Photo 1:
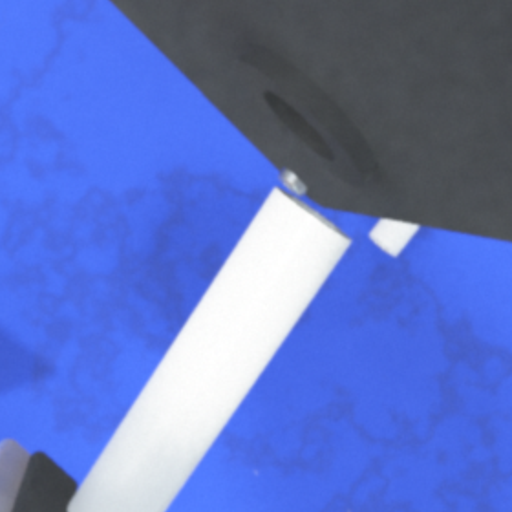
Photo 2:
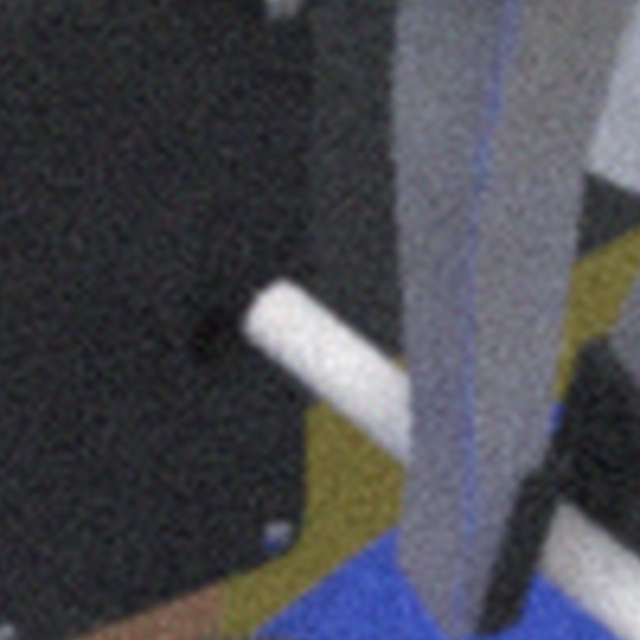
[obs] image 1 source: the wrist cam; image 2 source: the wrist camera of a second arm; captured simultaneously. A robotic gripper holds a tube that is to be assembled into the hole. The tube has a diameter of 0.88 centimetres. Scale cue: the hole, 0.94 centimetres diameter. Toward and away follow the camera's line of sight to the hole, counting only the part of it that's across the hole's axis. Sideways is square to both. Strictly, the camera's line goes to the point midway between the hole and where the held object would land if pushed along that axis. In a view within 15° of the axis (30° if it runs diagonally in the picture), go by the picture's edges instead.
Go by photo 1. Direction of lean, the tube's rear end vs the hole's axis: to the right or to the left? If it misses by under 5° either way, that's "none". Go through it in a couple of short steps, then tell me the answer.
Tip at x=313, y=213
30 mm back along its center line: x=146, y=462
If it were straight, that would be at x=105, y=450
The difference has a component of 41.9 px to the right
At about 10.02 px/mm, that's 41.9 / 10.02 = 4.2 mm
Its rear end leans asin(4.2 / 30) = 8° that way, so its tip points to the left
Answer: right

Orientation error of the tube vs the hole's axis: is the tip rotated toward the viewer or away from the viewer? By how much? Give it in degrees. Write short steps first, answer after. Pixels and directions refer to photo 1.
If it were straight, the tube would be seen about 82° from end-on
It's seen about 94° from end-on
Its rear end leans 94 - 82 = 12° away from the viewer, so its tip points toward the viewer
Answer: 12° toward

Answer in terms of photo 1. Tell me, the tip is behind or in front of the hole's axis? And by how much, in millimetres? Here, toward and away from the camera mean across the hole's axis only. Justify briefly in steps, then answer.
Photo 1: tip at x=313, y=213, hole at x=298, y=126
Photo 2: tip at x=272, y=312, hole at x=215, y=339
Let g be the gap along the axis, d the offset away from photo 1's camera, and s the offset to the right in photo 1
s ≈ 6.5 mm
In photo 1 it looks 4.7 mm out along the axis: 0.98 g + 0.18 d - 0.01 s = 4.7
In photo 2 it looks 3.2 mm out along the axis: 0.69 g + 0.65 d + 0.33 s = 3.2
Solving: g = 5.7 mm, d = -4.4 mm
Answer: 4.4 mm in front
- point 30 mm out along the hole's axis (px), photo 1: x=95, y=360
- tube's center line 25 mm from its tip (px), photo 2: x=402, y=418
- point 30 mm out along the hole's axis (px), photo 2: x=338, y=449
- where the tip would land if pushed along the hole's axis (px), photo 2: x=250, y=294
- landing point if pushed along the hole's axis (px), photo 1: x=354, y=167
